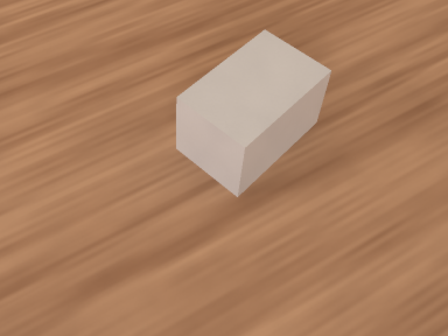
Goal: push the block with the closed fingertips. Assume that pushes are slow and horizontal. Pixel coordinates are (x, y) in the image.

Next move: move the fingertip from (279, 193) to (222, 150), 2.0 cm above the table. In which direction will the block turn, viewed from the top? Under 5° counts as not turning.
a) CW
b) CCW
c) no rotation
a
